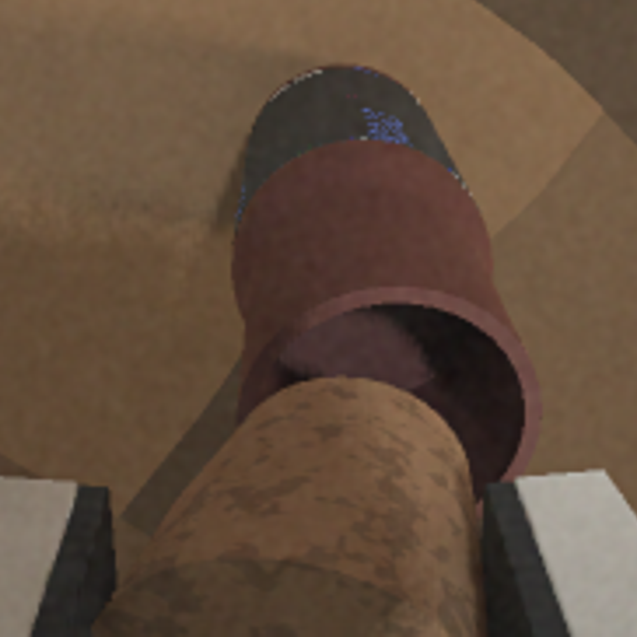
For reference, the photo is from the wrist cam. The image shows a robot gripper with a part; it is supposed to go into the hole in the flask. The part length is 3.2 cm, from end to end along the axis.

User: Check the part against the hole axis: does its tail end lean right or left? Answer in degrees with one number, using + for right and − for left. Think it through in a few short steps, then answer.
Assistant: Leading end at (348, 481)
20 mm back along its center line: (310, 610)
If it were straight, that would be at (361, 610)
The difference has a component of 50.2 px left
At about 13.6 px/mm, that's 50.2 / 13.6 = 3.7 mm
Its tail end leans asin(3.7 / 20) = 11° that way, so its leading end points right
Final answer: -11
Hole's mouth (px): (390, 425)
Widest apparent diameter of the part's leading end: 241 px
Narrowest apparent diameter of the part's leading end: 195 px
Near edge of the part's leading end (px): (333, 377)
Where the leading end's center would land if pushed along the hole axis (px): (343, 431)
